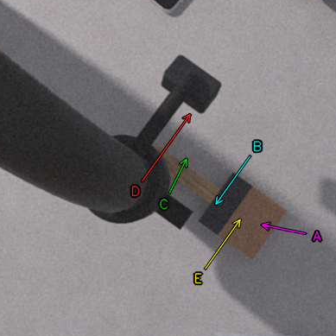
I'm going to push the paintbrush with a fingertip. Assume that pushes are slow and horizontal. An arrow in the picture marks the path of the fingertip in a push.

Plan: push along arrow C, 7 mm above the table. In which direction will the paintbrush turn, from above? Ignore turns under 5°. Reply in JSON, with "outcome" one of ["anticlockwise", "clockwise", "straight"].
{"outcome": "clockwise"}
